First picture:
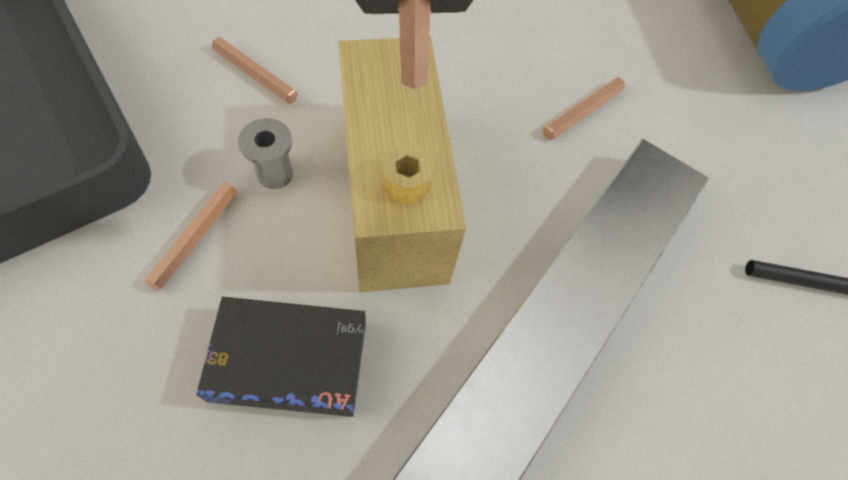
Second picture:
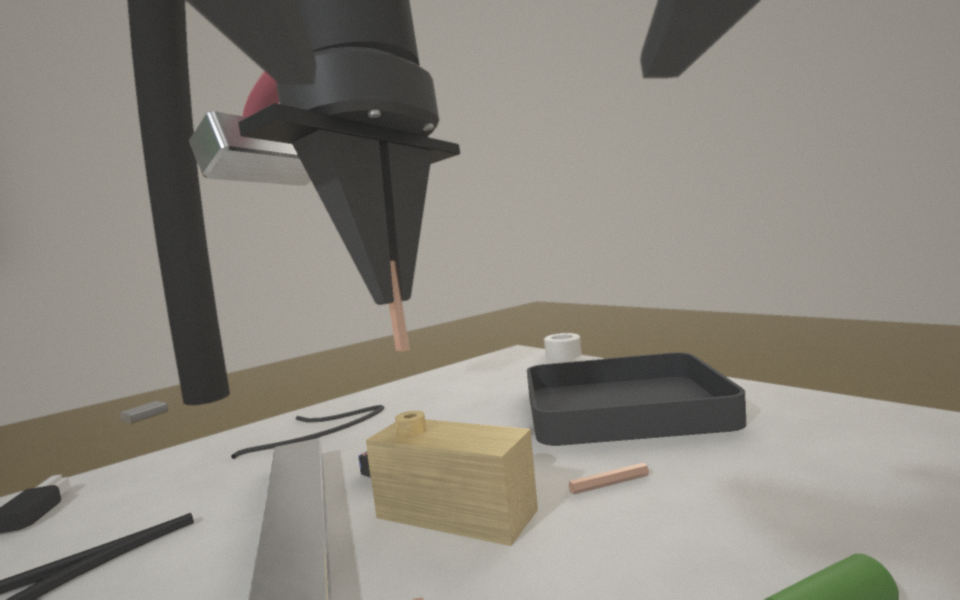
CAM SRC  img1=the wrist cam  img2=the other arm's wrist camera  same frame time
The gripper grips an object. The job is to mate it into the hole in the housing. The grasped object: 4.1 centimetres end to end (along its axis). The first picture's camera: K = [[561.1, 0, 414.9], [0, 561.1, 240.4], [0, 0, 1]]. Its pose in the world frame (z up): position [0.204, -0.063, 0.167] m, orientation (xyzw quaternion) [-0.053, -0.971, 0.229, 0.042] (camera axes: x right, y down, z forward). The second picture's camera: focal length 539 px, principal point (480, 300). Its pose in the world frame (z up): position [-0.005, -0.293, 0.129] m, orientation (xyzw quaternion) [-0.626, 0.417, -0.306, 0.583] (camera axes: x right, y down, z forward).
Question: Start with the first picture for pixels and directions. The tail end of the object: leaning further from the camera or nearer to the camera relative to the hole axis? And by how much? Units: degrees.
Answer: 6° nearer

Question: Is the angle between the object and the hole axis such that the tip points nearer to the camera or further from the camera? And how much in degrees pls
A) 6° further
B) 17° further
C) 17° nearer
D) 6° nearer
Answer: A

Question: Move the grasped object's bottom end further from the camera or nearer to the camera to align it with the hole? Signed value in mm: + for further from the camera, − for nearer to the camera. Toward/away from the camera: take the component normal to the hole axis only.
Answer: -0.8

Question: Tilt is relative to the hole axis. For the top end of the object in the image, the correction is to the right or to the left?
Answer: right

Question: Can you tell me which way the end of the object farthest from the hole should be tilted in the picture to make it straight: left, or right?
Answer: Right
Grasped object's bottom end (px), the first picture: (414, 78)
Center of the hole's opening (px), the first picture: (407, 165)
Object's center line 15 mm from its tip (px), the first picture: (414, 28)
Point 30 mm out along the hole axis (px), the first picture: (414, 84)
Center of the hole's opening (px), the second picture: (409, 415)
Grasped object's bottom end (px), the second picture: (403, 350)
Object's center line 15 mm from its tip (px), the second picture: (397, 317)
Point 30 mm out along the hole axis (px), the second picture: (401, 352)
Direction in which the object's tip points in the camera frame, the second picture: [0.16, 0.99, 0.03]
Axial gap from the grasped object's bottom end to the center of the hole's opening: 31.1 mm
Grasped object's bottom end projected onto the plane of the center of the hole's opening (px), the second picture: (411, 415)
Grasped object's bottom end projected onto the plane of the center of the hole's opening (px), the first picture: (407, 162)

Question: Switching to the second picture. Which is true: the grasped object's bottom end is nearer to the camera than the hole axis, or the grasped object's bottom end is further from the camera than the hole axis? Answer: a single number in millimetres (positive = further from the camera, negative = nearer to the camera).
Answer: -0.5
